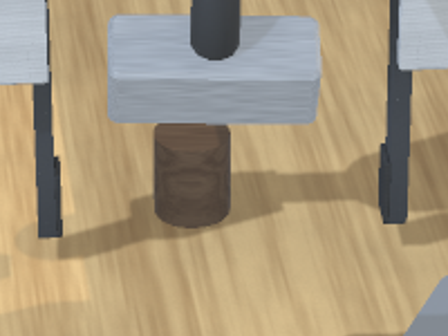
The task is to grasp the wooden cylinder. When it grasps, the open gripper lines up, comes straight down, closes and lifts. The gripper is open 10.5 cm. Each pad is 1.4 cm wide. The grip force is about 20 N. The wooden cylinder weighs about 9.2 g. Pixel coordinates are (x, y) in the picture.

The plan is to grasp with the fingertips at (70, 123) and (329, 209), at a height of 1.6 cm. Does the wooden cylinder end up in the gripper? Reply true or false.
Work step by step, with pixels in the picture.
Way in: clear.
The fingers overlap it by 1.4 cm from their tips.
Width at the pads: 2.5 cm
Once gripped, the pads press on it head-on.
Weight: about 9.2 g
Center of mass: (191, 170), 0.3 cm horizontally from the middle of where it's gripped
The pads can hold that.
Answer: true
